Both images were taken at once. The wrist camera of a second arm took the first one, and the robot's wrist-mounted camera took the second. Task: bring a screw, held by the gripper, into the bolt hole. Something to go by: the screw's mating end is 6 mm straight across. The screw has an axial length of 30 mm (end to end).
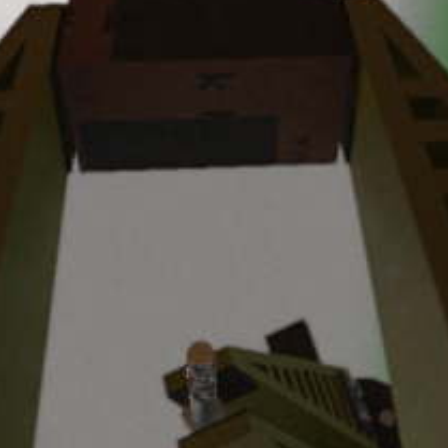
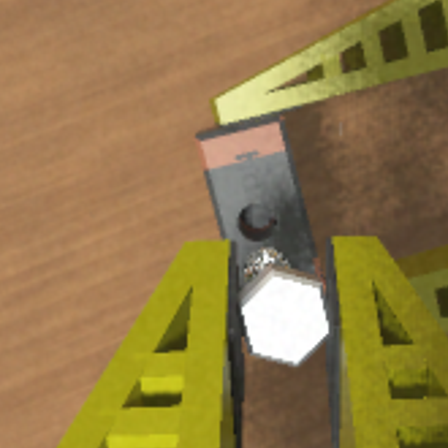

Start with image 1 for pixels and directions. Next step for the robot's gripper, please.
Tilt the screw's back end 3° away from the viewer, pivoting on its tip. Shift the screw 3.0 mm to the right and 1.5 mm away from the viewer. Then guide it straight in.
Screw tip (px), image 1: (200, 352)
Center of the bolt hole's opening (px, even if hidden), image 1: (207, 123)
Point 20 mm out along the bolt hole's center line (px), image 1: (210, 203)
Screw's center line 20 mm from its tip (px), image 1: (203, 400)
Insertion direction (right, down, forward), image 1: [-0.01, -0.71, -0.70]
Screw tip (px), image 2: (266, 269)
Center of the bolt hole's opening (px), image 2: (256, 222)
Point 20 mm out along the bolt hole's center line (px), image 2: (257, 238)
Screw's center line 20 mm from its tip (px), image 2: (278, 300)
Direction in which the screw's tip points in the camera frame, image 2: [-0.12, -0.25, 0.96]
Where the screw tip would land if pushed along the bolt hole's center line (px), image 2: (261, 205)
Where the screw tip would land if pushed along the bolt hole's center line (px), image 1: (187, 131)
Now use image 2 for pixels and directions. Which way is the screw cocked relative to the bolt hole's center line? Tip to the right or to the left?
Left
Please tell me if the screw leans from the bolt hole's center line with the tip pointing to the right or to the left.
Left
